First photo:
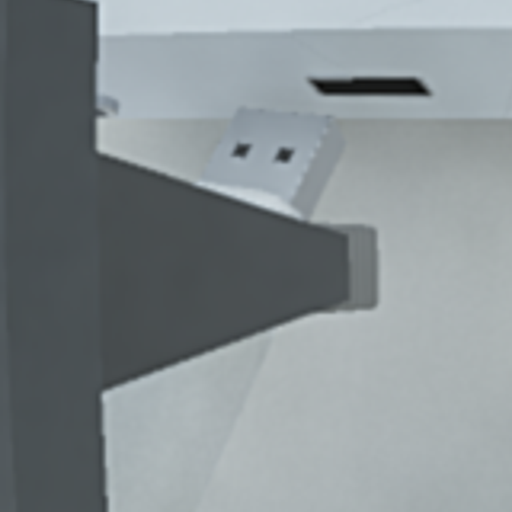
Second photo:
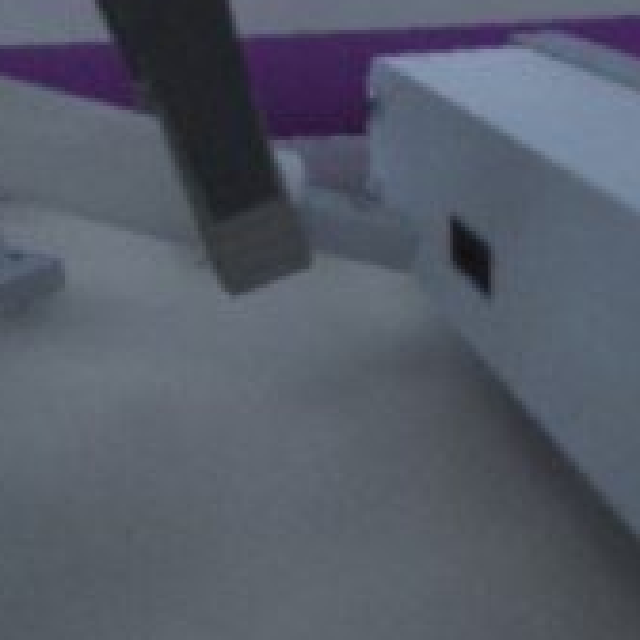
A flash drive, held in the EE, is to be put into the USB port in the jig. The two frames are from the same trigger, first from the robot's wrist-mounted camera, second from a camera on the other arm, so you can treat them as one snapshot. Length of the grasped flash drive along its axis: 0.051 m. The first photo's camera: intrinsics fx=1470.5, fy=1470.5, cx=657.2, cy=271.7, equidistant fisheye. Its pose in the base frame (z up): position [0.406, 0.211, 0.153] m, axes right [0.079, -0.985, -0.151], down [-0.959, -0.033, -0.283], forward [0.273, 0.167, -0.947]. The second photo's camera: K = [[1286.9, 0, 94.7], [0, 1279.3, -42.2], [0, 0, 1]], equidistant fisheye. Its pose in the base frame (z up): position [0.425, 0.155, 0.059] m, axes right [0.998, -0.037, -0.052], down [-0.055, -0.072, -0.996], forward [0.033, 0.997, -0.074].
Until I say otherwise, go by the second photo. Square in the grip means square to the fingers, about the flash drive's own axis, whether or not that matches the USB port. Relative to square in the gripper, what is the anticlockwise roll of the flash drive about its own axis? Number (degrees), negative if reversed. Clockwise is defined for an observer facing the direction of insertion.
-1
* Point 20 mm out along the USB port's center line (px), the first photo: [341, 271]
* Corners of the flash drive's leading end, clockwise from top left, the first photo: [237, 105], [334, 114], [348, 142], [254, 132]

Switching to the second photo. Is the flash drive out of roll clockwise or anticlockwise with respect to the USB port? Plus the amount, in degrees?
Anticlockwise, 5°
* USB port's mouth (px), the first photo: [368, 86]

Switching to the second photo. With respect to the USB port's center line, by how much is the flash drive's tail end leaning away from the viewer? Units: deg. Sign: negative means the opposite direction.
3

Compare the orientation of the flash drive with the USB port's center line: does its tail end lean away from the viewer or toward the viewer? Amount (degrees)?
Away, 3°
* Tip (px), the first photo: [292, 123]
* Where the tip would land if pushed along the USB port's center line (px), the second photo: [445, 236]
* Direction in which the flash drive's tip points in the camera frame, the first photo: [0.27, -0.82, 0.51]
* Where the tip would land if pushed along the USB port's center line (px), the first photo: [298, 88]
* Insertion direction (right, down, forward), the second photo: [1.00, -0.05, 0.03]
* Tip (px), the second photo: [406, 240]
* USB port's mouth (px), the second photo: [471, 256]

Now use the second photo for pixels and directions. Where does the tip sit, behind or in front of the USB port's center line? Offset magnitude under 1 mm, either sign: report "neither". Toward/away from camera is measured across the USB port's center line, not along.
Behind

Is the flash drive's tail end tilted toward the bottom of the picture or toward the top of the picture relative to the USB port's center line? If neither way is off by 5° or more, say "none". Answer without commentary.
Up

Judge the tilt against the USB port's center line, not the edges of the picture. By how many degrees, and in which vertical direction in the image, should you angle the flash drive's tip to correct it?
19° up
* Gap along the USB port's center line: 4.1 mm
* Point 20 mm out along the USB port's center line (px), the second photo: [261, 276]
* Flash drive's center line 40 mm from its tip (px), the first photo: [128, 457]

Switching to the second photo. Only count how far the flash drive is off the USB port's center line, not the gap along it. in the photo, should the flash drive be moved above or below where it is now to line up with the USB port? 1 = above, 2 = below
2
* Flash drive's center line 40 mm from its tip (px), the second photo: [16, 138]
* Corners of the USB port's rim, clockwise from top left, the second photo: [451, 215], [493, 251], [491, 301], [451, 261]
